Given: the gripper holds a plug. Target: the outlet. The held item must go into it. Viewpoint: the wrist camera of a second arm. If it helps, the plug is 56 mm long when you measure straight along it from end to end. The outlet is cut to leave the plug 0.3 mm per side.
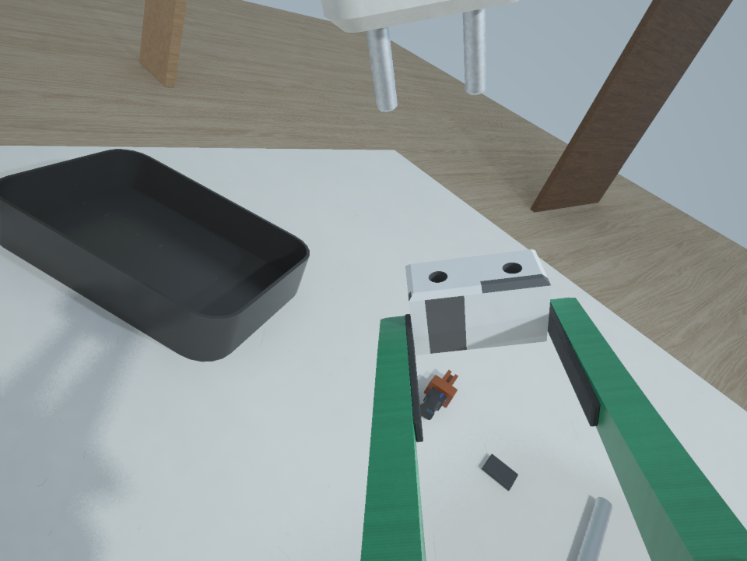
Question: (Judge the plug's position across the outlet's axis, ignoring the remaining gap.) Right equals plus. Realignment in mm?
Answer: 7.9 mm

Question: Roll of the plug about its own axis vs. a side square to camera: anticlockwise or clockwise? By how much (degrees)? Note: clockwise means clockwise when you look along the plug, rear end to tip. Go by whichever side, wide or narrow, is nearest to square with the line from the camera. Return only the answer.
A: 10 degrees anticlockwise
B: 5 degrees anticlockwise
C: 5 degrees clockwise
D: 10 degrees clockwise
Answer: A

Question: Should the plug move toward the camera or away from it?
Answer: toward

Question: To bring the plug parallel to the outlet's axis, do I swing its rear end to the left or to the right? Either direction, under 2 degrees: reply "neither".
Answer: neither

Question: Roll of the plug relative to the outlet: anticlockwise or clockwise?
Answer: anticlockwise
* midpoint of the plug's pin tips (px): (431, 100)
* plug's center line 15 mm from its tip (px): (425, 24)
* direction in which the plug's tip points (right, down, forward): [0.15, 0.77, 0.62]
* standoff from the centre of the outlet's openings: 44.7 mm
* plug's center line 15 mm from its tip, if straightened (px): (425, 23)
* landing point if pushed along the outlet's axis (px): (444, 269)
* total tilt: 2 degrees
